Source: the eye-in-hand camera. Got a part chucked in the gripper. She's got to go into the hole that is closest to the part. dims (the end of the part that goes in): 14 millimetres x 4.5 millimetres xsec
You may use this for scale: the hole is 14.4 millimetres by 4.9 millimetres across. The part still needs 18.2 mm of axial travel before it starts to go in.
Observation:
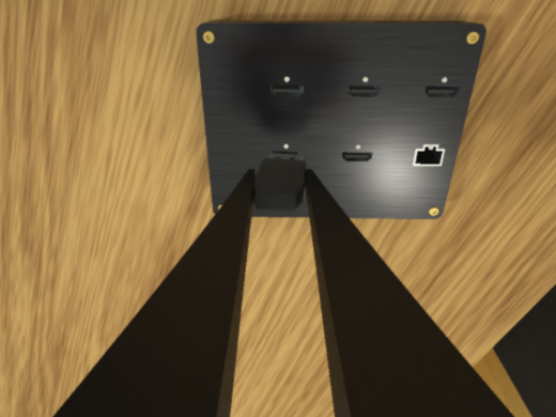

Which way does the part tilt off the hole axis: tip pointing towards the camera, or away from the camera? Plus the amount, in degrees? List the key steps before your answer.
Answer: If it were straight, the part would be seen about 23° from end-on
It's seen about 27° from end-on
Its back end leans 27 - 23 = 4° away from the camera, so its tip points towards the camera
Answer: 4° towards
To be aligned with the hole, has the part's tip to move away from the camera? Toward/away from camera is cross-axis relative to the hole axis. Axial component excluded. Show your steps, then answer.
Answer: Tip at (286, 158), hole at (286, 156)
Gap along the axis ≈ 18.2 mm
Pushed straight in, it lands at (286, 143)
Its miss has a component of 13.1 px towards the camera
Scale that way ≈ 1.94 px/mm
Offset = 13.1 / 1.94 = 6.8 mm
Answer: Yes
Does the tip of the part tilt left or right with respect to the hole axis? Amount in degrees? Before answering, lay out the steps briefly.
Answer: Tip at (286, 158)
30 mm back along its center line: (277, 195)
If it were straight, that would be at (286, 191)
The difference has a component of 9.1 px left
At about 2.76 px/mm, that's 9.1 / 2.76 = 3.3 mm
Its back end leans asin(3.3 / 30) = 6° that way, so its tip points right
Answer: 6° right
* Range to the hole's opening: 18.1 cm
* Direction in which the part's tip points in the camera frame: [0.13, -0.50, 0.85]
